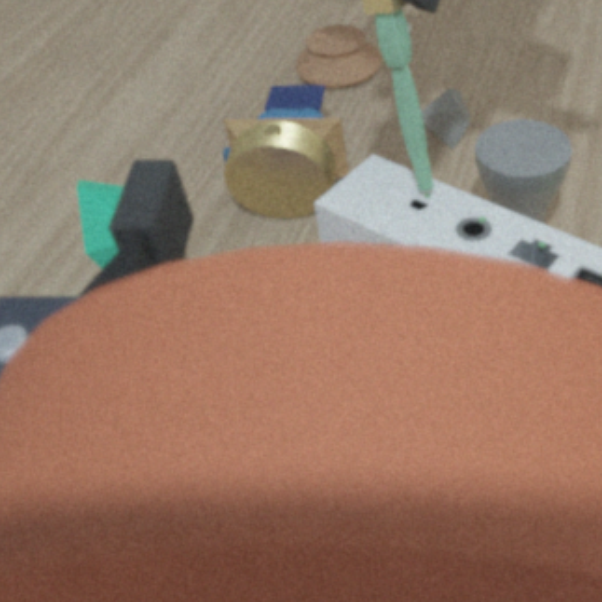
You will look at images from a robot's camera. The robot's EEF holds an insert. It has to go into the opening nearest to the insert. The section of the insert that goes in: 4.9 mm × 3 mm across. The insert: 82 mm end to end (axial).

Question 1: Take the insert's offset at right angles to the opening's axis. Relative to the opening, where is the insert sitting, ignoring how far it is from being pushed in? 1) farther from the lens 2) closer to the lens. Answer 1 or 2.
1
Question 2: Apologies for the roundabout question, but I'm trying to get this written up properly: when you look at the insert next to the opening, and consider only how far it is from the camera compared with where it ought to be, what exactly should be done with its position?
Move it closer to the camera
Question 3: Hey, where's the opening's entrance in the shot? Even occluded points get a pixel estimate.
(417, 205)
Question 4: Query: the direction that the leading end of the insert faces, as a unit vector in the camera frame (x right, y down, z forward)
[0.19, 0.87, 0.46]
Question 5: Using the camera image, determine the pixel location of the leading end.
(425, 188)
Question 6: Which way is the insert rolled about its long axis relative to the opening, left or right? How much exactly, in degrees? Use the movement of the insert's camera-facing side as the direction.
Hard to tell from this view: somewhere between 25 deg left and 17 deg right. A closer look or another angle would help.
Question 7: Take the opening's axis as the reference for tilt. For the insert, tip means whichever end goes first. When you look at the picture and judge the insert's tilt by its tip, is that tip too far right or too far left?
The tip is too far right.
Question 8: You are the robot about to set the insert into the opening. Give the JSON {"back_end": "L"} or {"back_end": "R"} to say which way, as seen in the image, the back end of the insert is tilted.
{"back_end": "L"}
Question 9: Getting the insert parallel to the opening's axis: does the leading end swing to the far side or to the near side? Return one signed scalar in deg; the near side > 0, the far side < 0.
-15
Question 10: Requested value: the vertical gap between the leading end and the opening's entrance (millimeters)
3.1
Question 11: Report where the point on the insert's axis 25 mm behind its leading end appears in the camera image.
(409, 110)
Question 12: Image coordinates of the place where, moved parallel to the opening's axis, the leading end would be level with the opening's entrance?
(425, 196)
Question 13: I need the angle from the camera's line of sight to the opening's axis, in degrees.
50
